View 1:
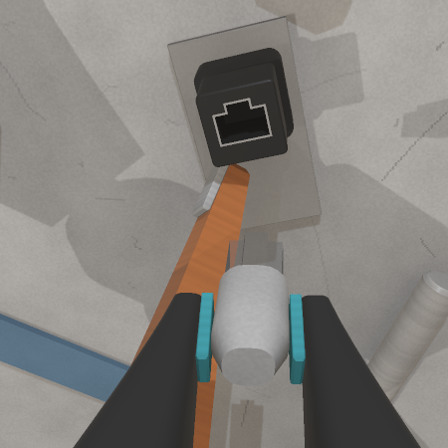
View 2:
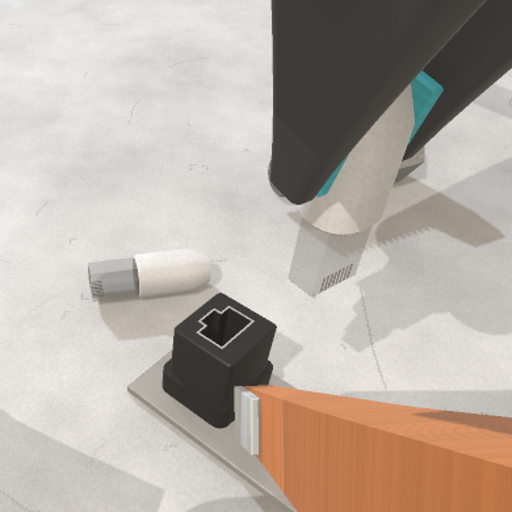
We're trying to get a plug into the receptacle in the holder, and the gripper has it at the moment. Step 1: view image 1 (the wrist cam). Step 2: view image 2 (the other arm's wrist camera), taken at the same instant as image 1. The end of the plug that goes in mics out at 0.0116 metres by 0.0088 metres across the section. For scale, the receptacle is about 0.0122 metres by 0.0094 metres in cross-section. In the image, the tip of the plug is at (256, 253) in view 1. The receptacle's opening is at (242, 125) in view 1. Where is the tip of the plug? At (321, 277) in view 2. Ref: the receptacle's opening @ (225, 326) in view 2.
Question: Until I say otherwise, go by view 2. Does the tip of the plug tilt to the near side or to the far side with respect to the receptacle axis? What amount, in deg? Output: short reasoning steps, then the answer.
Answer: If it were straight, the plug would be seen about 51° from end-on
It's seen about 51° from end-on
Its tail end leans 51 - 51 = 0°
=> 0°
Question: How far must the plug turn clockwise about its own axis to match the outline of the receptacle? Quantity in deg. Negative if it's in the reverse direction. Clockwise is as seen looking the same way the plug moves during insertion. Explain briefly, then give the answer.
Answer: Across its tip, its midline runs from (305, 266) to (337, 289)
Matched to the receptacle, that would run from (302, 268) to (341, 287)
So it's rolled about 13° clockwise
=> -13
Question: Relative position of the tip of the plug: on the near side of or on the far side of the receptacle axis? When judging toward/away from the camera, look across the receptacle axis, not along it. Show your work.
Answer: View 2: tip at (321, 277), receptacle at (225, 326)
View 1: tip at (256, 253), receptacle at (242, 125)
Let g be the gap along the axis, d the offset away from view 2's camera, and s the offset to the right in view 2
s ≈ 17.4 mm
In view 2 it looks 12.7 mm out along the axis: 0.7 g + 0.71 d - 0.06 s = 12.7
In view 1 it looks 26.9 mm out along the axis: 0.33 g - 0.67 d + 0.67 s = 26.9
Solving: g = 28.5 mm, d = -8.7 mm
=> Near side
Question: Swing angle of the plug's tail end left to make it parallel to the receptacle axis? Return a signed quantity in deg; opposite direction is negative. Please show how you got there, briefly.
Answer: Tip at (321, 277)
20 mm back along its center line: (346, 189)
If it were straight, that would be at (350, 190)
The difference has a component of 3.9 px left
At about 6.07 px/mm, that's 3.9 / 6.07 = 0.6 mm
Its tail end leans asin(0.6 / 20) = 2° that way, so its tip points right
=> -2
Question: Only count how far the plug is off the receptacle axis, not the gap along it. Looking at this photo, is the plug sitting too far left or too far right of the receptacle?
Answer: It's sitting too far right.
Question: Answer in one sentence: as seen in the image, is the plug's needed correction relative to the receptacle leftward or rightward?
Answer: Its needed correction is leftward.
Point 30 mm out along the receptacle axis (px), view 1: (236, 176)
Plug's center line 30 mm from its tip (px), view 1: (250, 336)
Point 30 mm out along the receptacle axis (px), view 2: (243, 229)
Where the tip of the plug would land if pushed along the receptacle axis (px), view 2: (290, 368)
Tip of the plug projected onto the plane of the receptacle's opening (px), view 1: (258, 197)
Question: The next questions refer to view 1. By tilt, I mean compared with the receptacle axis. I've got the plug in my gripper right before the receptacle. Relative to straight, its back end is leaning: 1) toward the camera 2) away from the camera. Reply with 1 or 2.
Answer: 1
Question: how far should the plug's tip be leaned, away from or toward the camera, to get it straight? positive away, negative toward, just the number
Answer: -2°
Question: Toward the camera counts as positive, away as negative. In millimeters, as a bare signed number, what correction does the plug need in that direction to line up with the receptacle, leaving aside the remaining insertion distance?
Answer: 18.9
